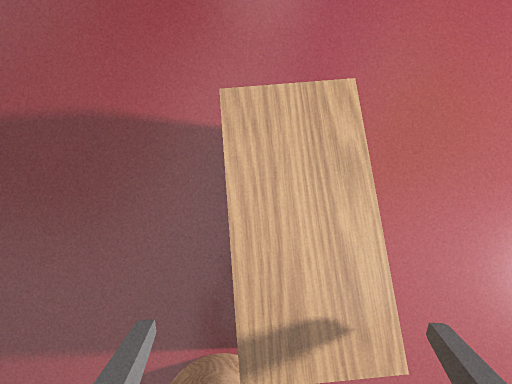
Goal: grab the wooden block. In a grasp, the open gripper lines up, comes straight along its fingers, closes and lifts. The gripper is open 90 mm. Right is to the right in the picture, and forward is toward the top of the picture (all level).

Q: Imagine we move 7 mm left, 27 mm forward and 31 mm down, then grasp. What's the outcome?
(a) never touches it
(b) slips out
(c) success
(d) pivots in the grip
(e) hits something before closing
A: e

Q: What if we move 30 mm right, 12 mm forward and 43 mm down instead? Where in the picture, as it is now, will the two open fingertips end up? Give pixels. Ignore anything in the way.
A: (249, 283) and (441, 285)

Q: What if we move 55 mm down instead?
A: (188, 307) and (370, 310)

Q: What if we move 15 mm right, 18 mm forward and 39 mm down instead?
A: (215, 270) and (410, 273)

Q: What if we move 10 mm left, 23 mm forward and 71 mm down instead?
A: (177, 261) and (339, 263)

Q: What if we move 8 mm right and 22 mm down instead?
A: (191, 316) and (417, 319)

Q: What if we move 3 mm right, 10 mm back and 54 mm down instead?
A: (192, 329) and (377, 331)
